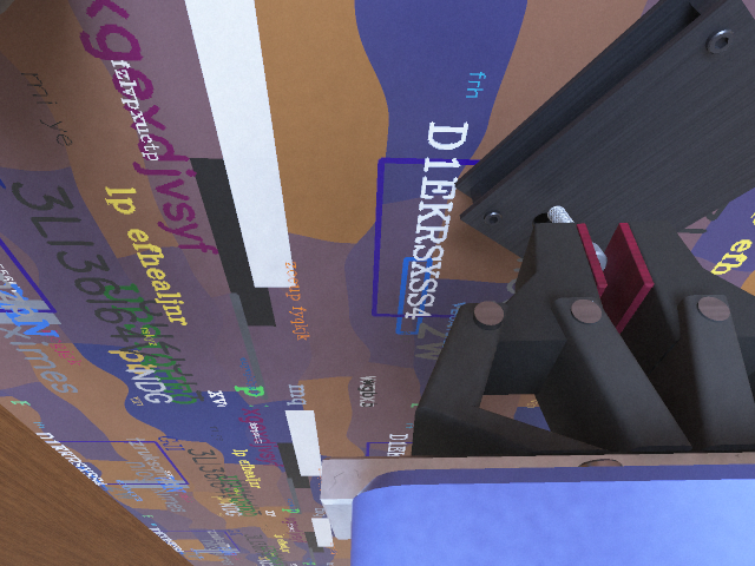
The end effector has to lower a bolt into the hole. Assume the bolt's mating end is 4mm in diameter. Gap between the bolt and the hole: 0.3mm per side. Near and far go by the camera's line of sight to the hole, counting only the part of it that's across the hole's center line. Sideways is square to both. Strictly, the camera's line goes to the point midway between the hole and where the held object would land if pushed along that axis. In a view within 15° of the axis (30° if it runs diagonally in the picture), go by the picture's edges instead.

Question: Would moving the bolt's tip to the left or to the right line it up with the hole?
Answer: left
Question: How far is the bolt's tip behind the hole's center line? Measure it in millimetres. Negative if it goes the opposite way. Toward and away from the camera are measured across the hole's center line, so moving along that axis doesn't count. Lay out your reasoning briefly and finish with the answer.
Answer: Tip at (556, 213), hole at (543, 221)
Gap along the axis ≈ 4.4 mm
Pushed straight in, it lands at (551, 200)
Its miss has a component of 17.8 px toward the viewer
Scale that way ≈ 2.91 px/mm
Offset = 17.8 / 2.91 = 6.1 mm
Answer: -6.1
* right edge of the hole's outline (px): (553, 218)
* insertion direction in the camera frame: [-0.01, -0.77, 0.63]
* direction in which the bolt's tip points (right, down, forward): [-0.05, -0.60, 0.79]
